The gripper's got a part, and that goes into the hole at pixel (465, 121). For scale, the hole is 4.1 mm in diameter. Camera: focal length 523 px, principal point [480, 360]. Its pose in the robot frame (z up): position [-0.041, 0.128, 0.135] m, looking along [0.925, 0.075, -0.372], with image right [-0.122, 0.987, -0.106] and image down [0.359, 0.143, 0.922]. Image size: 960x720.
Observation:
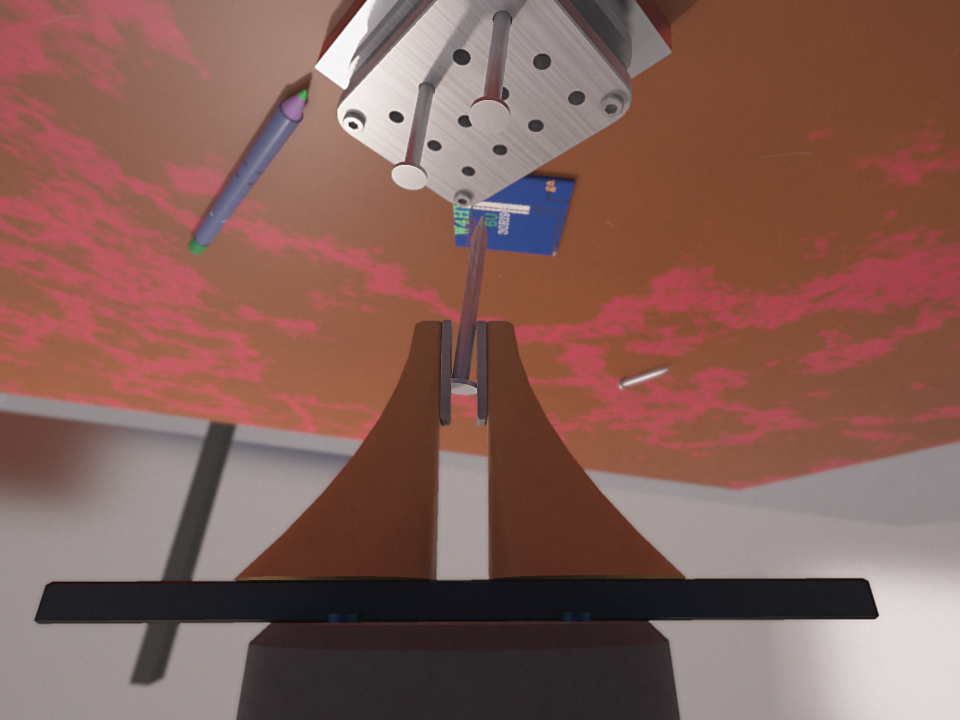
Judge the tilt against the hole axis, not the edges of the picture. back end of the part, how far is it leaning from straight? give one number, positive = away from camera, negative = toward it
+2°

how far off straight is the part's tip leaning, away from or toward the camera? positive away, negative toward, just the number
-2°

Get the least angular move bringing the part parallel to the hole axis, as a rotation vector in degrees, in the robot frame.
[0, -2, 0]

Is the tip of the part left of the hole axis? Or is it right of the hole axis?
right

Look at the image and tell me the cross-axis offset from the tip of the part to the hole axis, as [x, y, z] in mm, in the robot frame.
[5.1, -7.2, 0.0]

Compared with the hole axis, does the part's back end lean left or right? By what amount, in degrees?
0 degrees

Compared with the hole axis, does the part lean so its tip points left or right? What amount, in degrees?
0 degrees

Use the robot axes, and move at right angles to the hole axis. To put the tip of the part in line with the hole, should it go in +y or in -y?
-y

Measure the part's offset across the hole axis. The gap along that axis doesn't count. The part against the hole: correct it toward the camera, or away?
away
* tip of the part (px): [482, 216]
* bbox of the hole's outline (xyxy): [457, 114, 473, 127]
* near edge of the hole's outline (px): [466, 115]
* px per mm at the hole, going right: 3.9
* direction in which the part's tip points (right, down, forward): [0.12, -0.93, 0.34]
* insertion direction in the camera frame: [0.11, -0.92, 0.37]
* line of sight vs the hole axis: 44 degrees
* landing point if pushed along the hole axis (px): [495, 110]
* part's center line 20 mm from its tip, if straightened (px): [472, 293]
